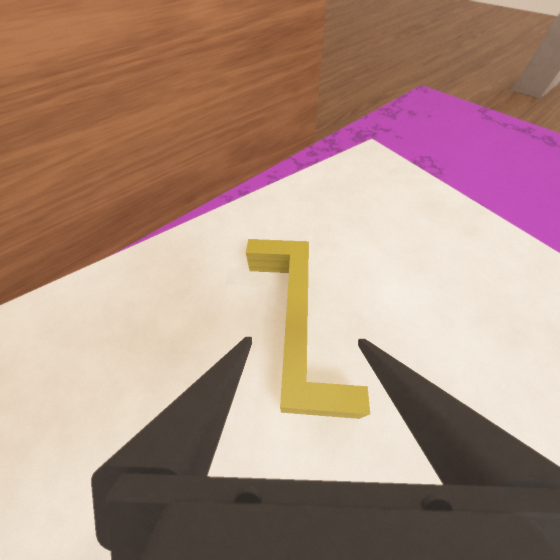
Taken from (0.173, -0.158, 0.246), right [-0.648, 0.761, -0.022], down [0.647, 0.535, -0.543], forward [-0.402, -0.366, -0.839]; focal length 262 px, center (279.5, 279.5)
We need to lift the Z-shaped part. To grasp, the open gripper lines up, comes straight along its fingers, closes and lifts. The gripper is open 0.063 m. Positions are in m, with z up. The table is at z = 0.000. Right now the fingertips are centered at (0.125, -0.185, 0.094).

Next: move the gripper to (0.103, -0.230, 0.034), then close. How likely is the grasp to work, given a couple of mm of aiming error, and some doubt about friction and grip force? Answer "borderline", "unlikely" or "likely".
borderline

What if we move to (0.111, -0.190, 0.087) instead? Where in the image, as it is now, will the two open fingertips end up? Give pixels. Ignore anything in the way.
(262, 324) and (360, 326)

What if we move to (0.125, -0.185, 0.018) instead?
(262, 371) and (337, 373)

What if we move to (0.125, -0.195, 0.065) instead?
(246, 346) and (336, 347)

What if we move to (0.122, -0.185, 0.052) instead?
(260, 358) and (346, 359)
